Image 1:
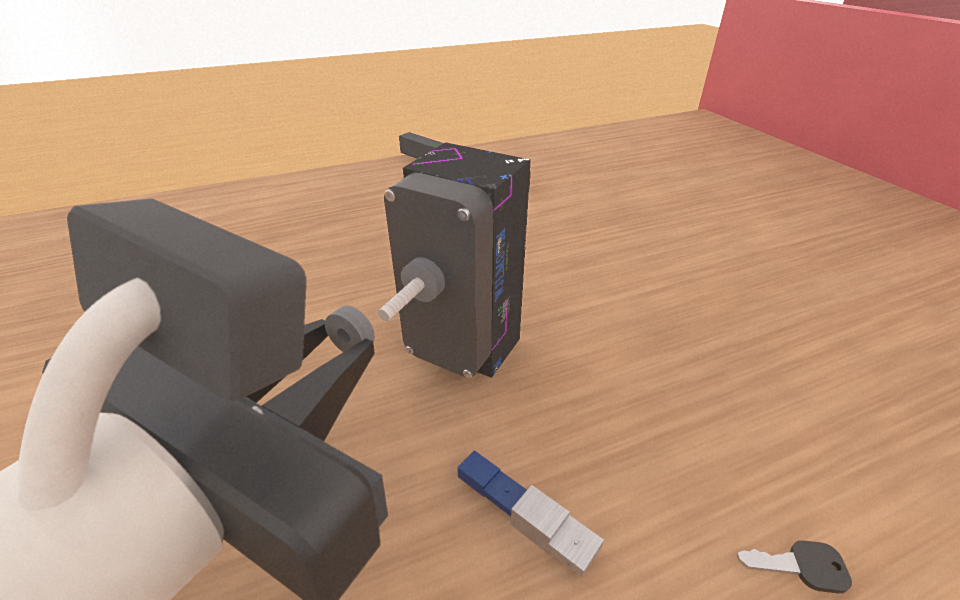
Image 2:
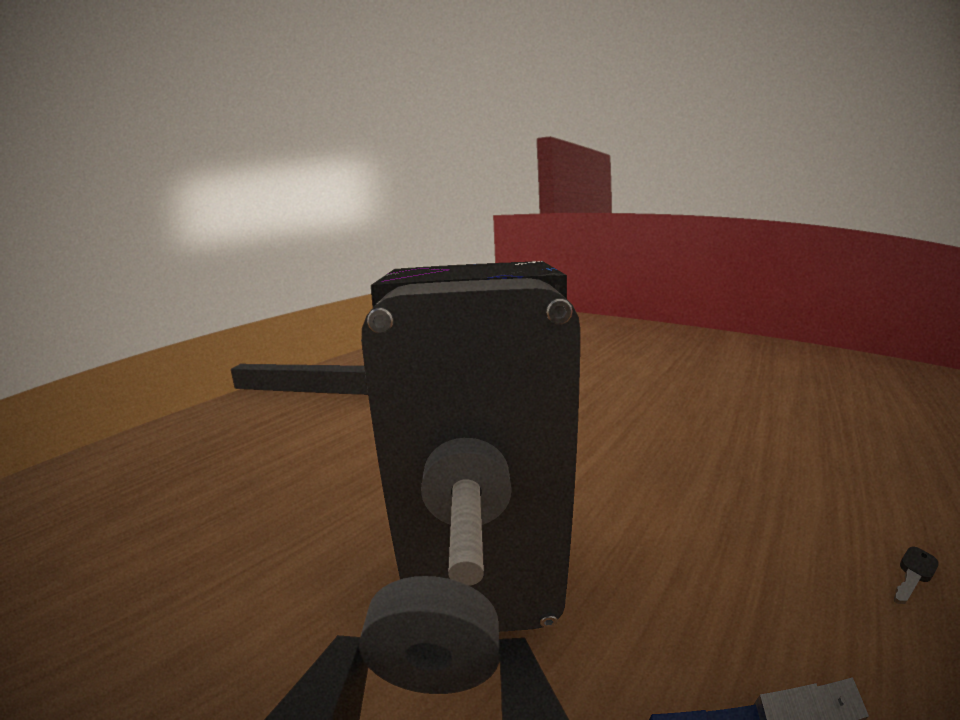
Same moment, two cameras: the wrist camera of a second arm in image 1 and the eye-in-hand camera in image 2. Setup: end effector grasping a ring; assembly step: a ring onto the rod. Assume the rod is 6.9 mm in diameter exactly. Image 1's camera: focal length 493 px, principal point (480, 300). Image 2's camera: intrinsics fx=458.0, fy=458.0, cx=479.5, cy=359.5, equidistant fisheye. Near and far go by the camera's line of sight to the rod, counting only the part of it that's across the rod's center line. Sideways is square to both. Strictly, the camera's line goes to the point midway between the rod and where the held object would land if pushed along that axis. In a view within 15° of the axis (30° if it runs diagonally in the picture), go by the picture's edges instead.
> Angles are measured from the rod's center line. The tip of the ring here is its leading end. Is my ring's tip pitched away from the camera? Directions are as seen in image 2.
Yes.

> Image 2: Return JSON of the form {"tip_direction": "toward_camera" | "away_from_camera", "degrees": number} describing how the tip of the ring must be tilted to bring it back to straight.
{"tip_direction": "toward_camera", "degrees": 3}
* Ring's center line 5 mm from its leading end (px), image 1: (348, 331)
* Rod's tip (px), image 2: (466, 574)
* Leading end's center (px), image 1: (356, 325)
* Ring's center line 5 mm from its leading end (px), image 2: (430, 642)
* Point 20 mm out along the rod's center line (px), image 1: (356, 340)
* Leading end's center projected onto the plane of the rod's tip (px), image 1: (373, 310)

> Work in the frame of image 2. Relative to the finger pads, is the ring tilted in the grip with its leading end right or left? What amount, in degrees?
0°
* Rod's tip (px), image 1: (383, 315)
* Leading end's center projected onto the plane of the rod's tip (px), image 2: (436, 571)
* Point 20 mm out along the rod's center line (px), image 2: (466, 654)
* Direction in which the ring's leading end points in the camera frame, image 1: [0.50, -0.49, 0.71]
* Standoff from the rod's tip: 13.1 mm
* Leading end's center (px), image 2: (432, 621)
